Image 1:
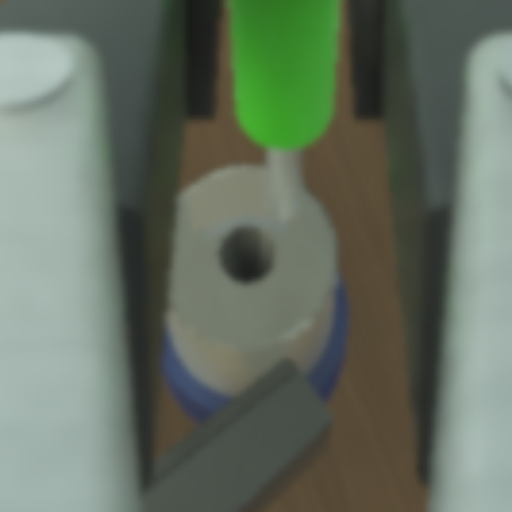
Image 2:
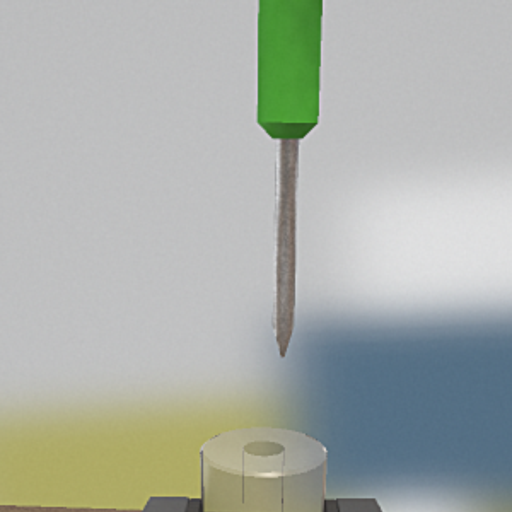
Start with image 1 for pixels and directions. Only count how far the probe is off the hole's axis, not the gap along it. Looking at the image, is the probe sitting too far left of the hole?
No

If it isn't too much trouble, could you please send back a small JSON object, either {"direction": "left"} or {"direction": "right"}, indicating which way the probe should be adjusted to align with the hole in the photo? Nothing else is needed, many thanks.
{"direction": "left"}

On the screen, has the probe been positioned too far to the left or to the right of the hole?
It has been positioned too far to the right.
